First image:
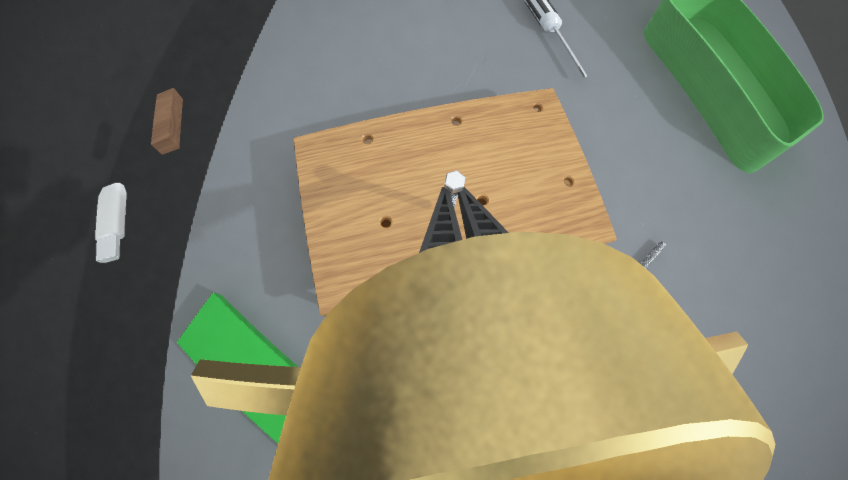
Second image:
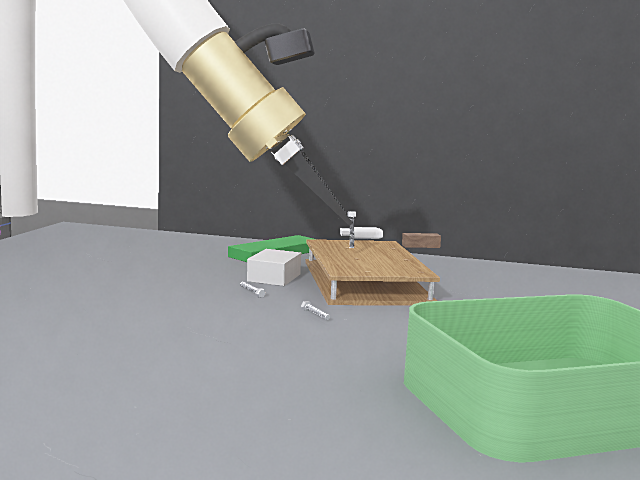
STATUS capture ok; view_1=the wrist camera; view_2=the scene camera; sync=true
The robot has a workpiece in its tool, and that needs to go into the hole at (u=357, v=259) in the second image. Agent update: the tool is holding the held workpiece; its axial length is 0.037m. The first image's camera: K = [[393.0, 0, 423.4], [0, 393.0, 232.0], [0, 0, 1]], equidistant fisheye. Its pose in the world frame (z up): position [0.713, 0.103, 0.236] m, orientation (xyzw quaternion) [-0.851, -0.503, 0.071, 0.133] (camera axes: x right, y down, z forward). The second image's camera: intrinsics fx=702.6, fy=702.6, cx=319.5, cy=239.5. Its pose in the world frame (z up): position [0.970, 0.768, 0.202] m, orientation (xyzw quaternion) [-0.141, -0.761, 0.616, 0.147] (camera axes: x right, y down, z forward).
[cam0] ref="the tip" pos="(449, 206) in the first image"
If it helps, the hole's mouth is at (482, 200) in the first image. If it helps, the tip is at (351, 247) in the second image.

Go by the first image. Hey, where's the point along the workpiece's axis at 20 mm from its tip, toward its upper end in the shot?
(452, 193)

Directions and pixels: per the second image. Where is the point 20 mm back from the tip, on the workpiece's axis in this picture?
(351, 228)

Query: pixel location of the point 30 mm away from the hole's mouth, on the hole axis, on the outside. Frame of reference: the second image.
(359, 229)

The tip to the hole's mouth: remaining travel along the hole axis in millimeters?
7.1 mm

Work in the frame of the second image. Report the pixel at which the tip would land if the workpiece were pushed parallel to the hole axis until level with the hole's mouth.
(351, 254)

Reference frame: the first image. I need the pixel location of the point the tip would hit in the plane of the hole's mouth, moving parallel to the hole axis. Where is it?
(448, 211)

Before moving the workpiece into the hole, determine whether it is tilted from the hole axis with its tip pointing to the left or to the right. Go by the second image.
Right

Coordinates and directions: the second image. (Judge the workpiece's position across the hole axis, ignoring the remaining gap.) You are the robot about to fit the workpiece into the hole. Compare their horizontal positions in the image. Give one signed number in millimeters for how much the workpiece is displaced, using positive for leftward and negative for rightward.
+6.0 mm

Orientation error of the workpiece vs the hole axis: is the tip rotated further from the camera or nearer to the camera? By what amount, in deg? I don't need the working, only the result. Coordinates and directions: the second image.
1 degree nearer

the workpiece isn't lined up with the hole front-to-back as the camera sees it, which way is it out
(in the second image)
back, away from the camera

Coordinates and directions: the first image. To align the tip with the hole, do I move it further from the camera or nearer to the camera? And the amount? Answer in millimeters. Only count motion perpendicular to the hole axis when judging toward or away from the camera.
11.9 mm further

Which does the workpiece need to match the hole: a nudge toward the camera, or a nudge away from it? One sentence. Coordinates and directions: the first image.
It needs a nudge away from the camera.
